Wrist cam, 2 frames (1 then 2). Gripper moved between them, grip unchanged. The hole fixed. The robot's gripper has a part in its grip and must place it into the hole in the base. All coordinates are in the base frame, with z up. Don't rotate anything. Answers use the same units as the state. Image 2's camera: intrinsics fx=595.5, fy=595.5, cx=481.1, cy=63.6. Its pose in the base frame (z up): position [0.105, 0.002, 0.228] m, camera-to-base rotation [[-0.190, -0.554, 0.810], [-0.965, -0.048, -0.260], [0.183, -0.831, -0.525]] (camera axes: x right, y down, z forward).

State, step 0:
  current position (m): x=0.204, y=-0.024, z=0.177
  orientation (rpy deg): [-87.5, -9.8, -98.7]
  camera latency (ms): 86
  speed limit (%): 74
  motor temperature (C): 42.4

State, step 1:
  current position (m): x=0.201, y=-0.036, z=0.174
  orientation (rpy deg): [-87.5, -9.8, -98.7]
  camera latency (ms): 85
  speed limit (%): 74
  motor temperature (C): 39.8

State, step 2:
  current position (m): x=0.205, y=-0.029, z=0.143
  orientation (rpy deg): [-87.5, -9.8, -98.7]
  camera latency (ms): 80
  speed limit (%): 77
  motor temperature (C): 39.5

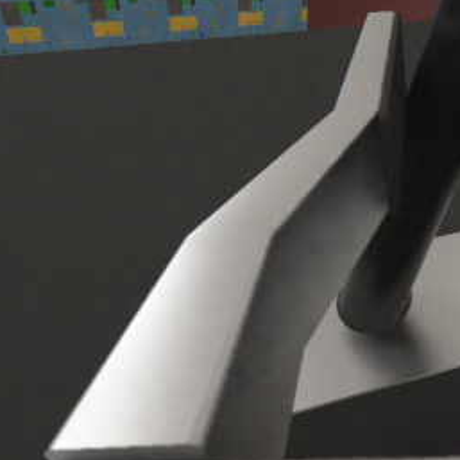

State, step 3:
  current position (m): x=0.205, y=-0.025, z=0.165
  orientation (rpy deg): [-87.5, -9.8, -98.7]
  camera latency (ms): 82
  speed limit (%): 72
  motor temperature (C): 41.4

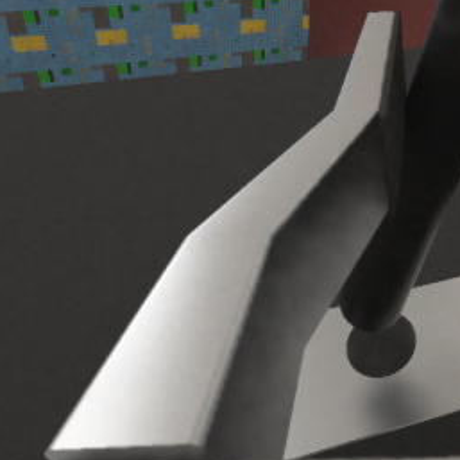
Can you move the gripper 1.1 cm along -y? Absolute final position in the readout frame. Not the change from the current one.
x=0.205, y=-0.036, z=0.165
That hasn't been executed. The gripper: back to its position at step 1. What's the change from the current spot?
x=-0.004, y=-0.011, z=0.009
